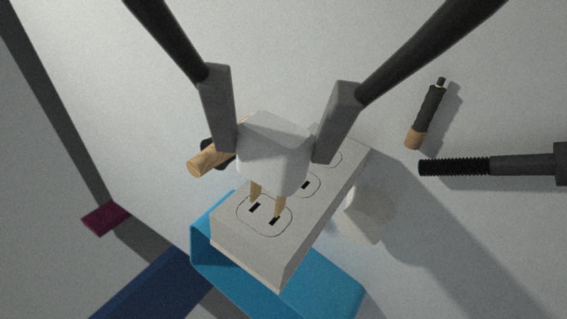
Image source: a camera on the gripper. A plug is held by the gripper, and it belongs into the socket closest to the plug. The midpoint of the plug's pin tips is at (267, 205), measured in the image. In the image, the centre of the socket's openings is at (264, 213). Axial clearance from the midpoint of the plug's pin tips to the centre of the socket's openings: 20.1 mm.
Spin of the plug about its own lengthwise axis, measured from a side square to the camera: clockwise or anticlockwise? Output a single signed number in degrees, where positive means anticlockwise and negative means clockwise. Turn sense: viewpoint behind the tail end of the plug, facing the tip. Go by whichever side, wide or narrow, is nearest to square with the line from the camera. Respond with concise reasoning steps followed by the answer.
Across its tip, its midline runs from (254, 197) to (280, 213)
Square to the camera, that would run from (250, 203) to (283, 207)
So it's rolled about 30° clockwise
So: -30
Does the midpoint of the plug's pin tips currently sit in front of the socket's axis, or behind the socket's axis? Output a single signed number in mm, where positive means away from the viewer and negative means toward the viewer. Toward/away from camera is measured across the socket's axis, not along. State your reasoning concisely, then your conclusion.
Tip at (267, 205), socket at (264, 213)
Gap along the axis ≈ 20.1 mm
Pushed straight in, it lands at (263, 231)
Its miss has a component of 18.1 px toward the viewer
Scale that way ≈ 1.68 px/mm
Offset = 18.1 / 1.68 = 10.8 mm
So: -10.8
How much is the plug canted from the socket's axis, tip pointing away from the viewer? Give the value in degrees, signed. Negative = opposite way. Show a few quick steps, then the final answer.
If it were straight, the plug would be seen about 39° from end-on
It's seen about 39° from end-on
Its tail end leans 39 - 39 = 0°
So: 0
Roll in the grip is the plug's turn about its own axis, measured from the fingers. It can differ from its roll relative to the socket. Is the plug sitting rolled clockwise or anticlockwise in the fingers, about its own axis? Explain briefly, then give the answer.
Across its tip, its midline runs from (254, 197) to (280, 213)
Square in the fingers, that would run from (250, 203) to (283, 207)
So it's rolled about 30° clockwise
So: Clockwise
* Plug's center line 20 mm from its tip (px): (271, 173)
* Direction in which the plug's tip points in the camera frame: [-0.12, 0.74, 0.67]
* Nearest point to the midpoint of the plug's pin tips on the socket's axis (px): (267, 187)
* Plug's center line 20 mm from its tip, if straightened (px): (271, 173)
